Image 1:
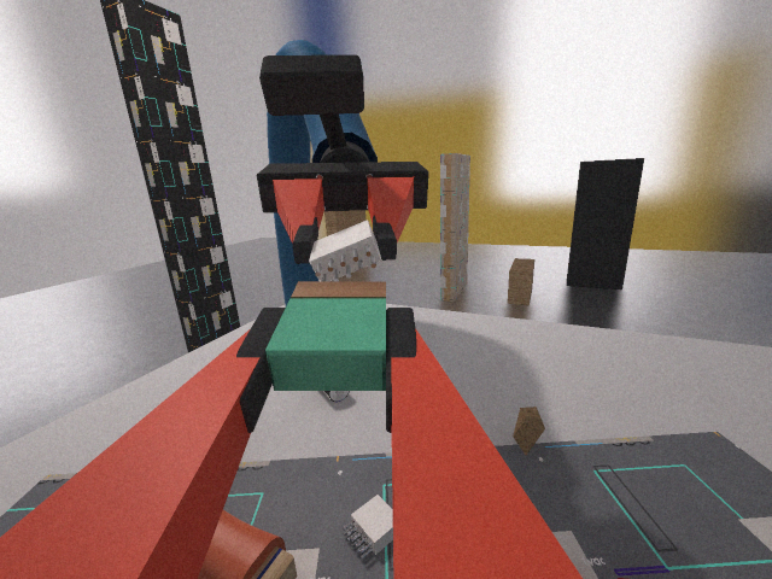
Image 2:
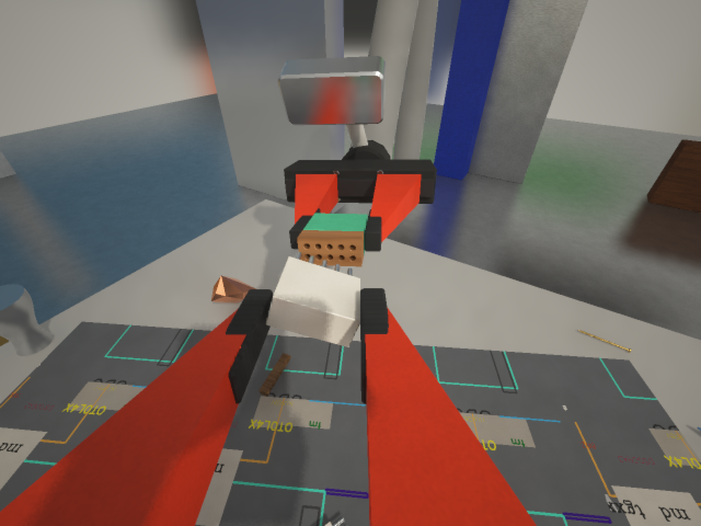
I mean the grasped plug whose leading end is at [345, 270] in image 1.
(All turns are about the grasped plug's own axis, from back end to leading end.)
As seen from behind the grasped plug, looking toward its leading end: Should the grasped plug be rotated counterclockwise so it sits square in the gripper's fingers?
Yes
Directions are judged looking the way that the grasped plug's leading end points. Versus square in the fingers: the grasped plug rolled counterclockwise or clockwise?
Clockwise
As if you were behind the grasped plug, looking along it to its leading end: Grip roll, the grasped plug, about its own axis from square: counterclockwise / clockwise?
Clockwise
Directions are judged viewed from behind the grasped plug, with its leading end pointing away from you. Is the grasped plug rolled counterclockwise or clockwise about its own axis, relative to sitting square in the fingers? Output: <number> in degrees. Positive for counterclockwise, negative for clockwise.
-21
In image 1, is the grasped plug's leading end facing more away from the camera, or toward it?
Toward
